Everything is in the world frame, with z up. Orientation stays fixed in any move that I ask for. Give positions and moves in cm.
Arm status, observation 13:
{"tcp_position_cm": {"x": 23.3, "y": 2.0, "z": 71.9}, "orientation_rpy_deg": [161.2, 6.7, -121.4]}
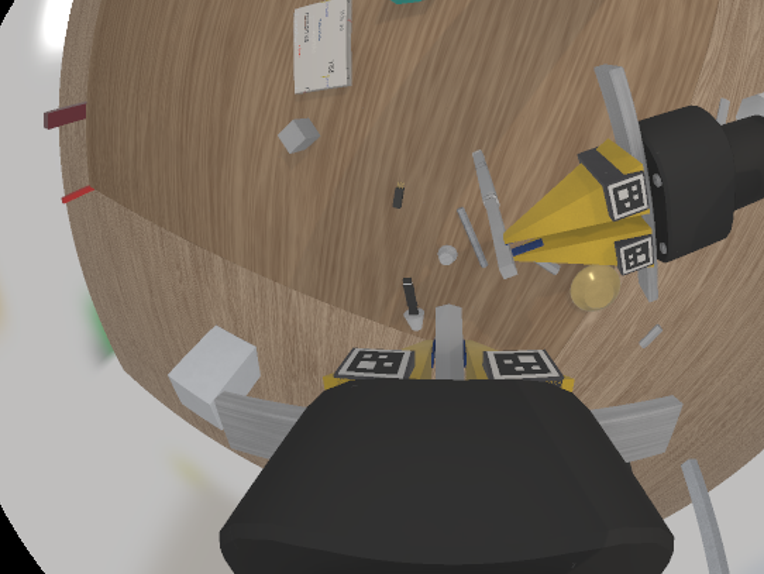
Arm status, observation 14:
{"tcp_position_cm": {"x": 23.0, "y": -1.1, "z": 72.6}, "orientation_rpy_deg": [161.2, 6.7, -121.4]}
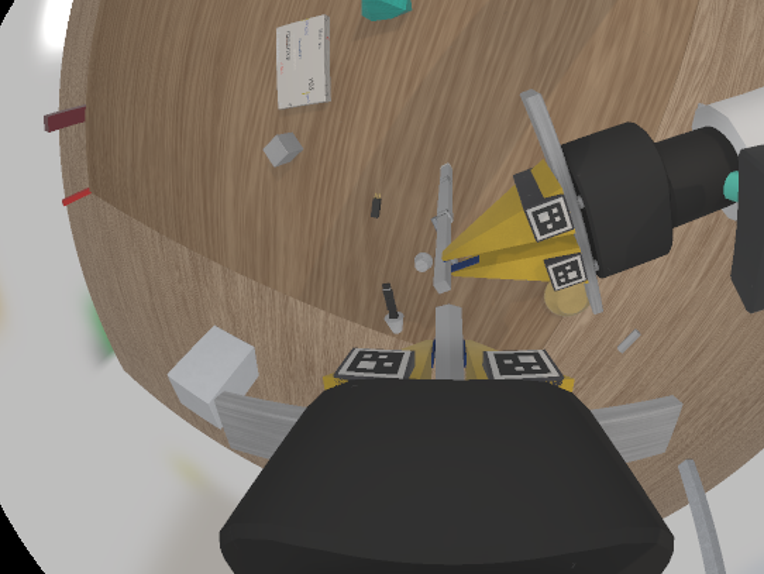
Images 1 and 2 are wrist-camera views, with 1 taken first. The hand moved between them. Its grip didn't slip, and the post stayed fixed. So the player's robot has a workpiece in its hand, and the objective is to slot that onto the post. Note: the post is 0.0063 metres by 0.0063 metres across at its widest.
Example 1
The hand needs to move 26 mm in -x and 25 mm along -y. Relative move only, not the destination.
{"x": -2.6, "y": -2.5, "z": 0.0}

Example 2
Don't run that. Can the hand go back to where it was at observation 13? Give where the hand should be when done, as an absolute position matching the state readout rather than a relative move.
{"x": 23.3, "y": 2.0, "z": 71.9}
